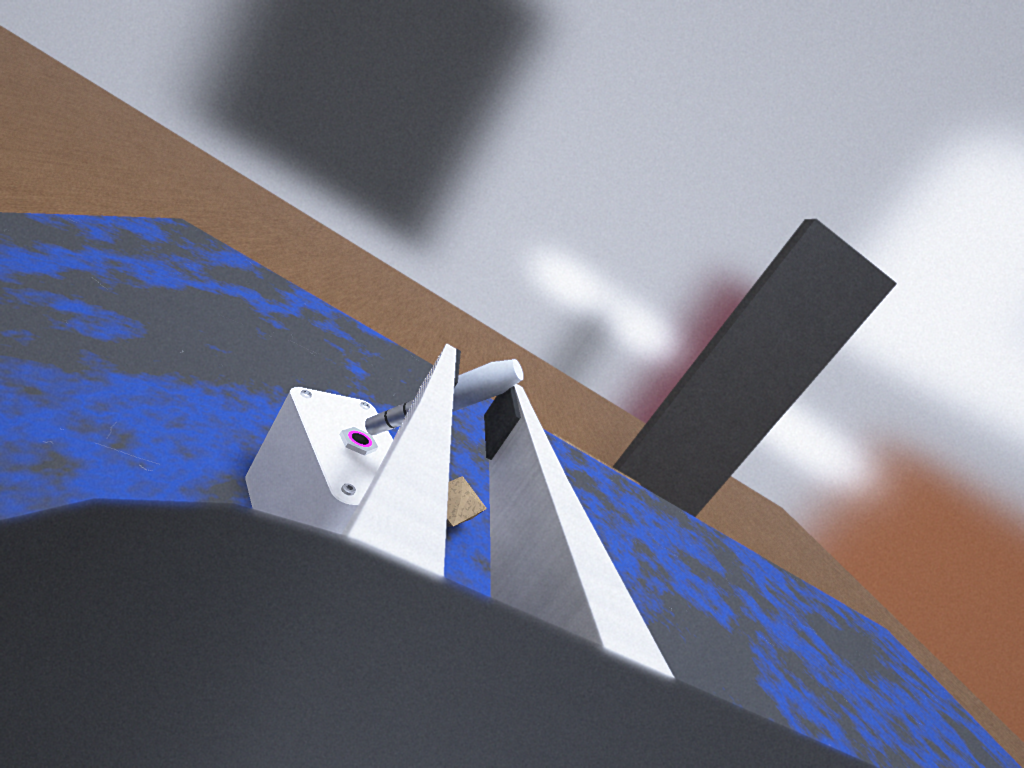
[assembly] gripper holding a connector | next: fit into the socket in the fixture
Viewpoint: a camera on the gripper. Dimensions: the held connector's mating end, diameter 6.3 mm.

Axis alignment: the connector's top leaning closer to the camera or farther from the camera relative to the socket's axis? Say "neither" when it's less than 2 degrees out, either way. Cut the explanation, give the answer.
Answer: Closer
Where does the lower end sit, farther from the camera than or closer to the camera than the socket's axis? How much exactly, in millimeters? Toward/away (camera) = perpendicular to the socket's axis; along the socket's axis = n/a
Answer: Closer, 10.0 mm
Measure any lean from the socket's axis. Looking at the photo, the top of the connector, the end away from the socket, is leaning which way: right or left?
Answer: right
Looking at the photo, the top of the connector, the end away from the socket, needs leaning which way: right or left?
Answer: left
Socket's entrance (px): (360, 438)
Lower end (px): (369, 427)
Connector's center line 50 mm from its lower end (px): (499, 376)
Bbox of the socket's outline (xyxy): [351, 432, 369, 444]
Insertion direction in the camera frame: [-0.54, 0.81, 0.25]
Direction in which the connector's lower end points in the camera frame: [-0.88, 0.33, 0.34]
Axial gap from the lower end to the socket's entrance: 11.0 mm
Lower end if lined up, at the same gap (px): (374, 414)
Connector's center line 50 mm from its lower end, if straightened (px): (444, 300)
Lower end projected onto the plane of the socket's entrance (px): (354, 452)
